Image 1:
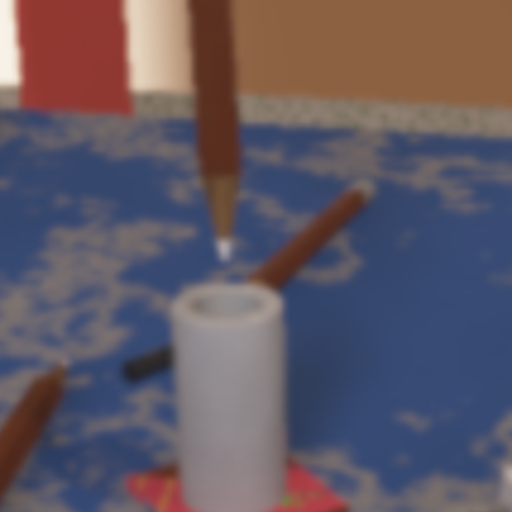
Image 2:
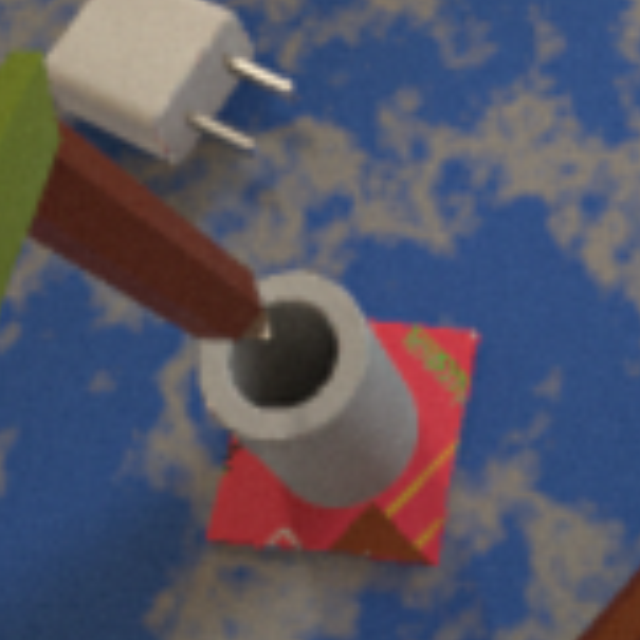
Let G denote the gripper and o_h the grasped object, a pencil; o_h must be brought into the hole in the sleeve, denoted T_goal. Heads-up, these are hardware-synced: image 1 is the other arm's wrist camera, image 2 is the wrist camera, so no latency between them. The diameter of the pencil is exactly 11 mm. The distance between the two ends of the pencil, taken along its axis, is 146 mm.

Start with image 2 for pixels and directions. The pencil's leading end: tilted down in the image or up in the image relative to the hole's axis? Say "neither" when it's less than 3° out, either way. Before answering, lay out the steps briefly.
Leading end at (266, 334)
50 mm back along its center line: (151, 254)
If it were straight, that would be at (171, 216)
The difference has a component of 37.7 px down in the image
At about 8.16 px/mm, that's 37.7 / 8.16 = 4.6 mm
Its back end leans asin(4.6 / 50) = 5° that way, so its leading end points up in the image
Answer: up
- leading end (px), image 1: (225, 260)
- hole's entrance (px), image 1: (227, 302)
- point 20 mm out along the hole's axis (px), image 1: (224, 220)
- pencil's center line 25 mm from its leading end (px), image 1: (219, 153)
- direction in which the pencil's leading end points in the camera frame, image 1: [0.06, 0.98, 0.18]
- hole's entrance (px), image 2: (282, 354)
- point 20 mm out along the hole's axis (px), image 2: (250, 315)
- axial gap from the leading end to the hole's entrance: 10.4 mm
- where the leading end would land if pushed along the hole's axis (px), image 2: (282, 354)
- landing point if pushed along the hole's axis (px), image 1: (227, 303)
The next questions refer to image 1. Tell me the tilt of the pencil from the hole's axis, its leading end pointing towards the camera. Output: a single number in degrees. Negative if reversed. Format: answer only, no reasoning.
+5
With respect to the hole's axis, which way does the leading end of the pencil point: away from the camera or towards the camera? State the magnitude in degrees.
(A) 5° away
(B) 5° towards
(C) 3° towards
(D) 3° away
B
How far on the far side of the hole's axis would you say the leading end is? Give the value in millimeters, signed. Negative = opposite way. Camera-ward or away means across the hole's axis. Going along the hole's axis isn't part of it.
-0.1
